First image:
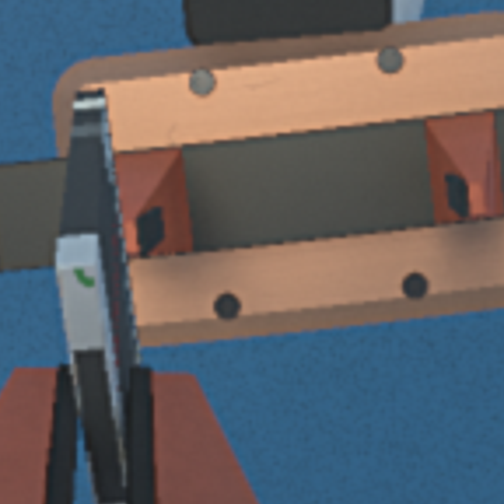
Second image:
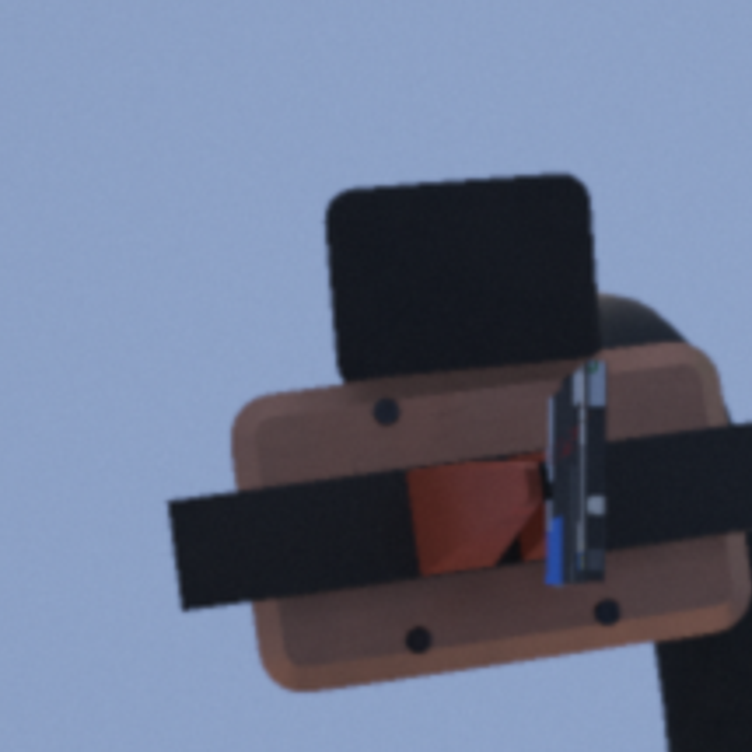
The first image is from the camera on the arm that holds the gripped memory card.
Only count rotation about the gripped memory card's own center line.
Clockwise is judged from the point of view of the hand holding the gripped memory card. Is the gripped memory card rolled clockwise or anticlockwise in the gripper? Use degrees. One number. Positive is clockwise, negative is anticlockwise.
-9

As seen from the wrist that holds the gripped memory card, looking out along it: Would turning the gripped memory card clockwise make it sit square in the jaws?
Yes

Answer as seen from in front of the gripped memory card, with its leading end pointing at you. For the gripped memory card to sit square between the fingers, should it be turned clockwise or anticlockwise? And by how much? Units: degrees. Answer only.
9° anticlockwise

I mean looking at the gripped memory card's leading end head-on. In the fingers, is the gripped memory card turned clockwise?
Yes
